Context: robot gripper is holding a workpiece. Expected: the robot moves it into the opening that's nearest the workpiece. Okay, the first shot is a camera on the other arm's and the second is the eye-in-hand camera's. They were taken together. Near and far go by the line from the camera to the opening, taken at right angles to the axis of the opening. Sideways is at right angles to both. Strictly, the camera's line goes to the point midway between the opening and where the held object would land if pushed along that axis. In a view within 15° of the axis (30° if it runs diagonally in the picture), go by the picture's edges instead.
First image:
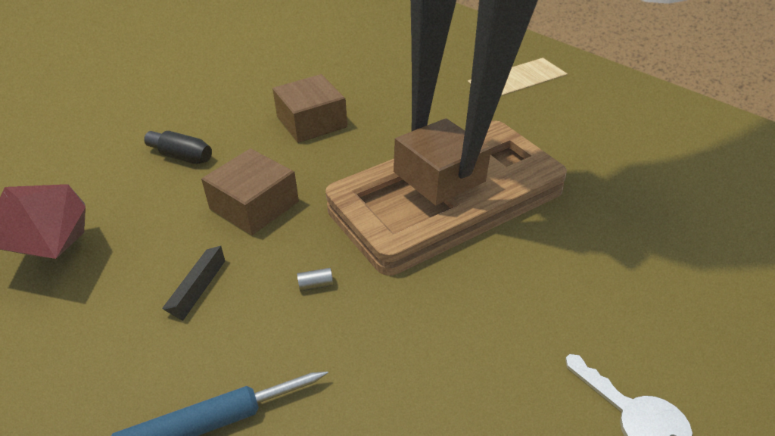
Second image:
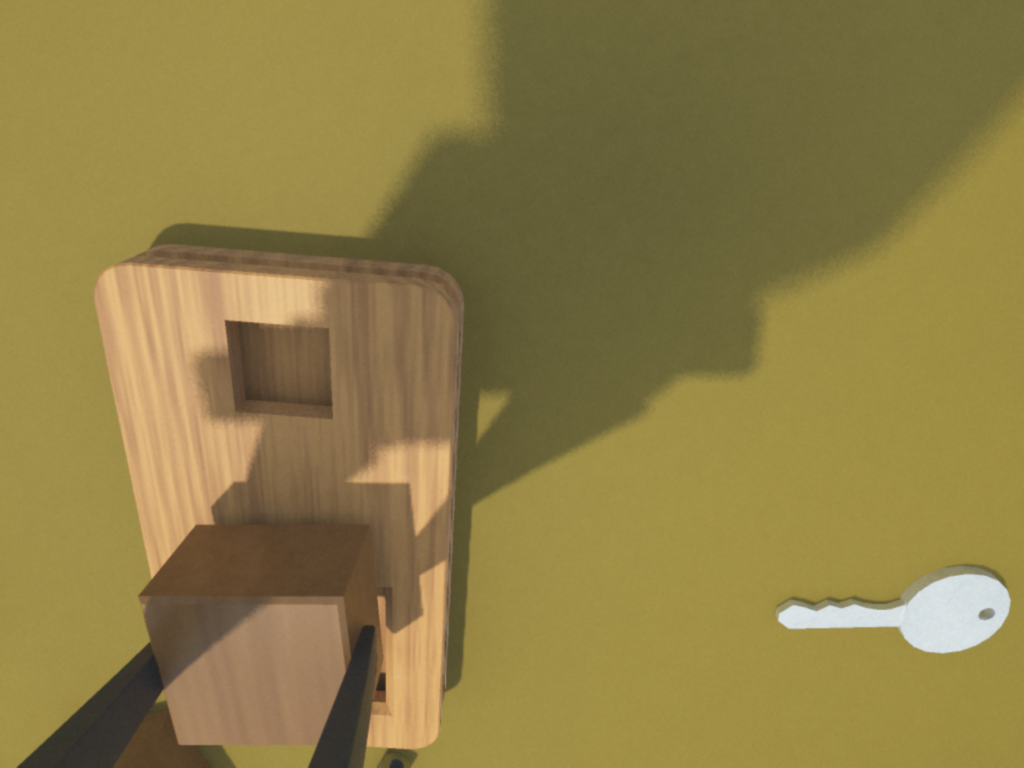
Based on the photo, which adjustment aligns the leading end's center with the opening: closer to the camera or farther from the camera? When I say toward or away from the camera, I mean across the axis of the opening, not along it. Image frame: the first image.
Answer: closer
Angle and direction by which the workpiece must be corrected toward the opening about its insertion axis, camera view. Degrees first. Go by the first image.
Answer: 5° clockwise
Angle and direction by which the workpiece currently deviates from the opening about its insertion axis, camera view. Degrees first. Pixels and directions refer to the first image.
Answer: 5° counterclockwise
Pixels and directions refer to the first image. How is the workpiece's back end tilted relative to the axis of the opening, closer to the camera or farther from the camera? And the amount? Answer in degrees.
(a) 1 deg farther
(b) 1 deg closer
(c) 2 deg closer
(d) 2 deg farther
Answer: d
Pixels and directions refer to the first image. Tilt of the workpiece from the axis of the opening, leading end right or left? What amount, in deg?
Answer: 3 deg left
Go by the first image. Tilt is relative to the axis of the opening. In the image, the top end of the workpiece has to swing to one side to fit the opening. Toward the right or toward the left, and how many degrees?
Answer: Toward the left, 3°
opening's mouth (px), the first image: x=404, y=197
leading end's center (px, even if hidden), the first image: x=439, y=178
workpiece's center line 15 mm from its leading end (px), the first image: x=441, y=154
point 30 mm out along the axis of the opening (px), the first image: x=404, y=150
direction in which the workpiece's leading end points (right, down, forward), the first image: [-0.03, 0.76, 0.65]
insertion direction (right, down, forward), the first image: [0.02, 0.74, 0.67]
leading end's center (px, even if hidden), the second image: x=295, y=591
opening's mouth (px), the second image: x=303, y=649
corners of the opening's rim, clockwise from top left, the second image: x=213, y=581, x=383, y=593, x=384, y=709, x=231, y=699
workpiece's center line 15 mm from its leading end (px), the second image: x=270, y=645
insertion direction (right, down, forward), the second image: [0.01, -0.42, 0.91]
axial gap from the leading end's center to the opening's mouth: 4 mm
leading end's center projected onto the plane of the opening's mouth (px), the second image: x=302, y=577
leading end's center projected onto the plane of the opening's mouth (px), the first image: x=438, y=184
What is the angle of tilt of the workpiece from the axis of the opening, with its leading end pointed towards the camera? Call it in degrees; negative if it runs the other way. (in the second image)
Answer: -3
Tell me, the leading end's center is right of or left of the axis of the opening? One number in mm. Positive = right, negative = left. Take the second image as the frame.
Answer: -6
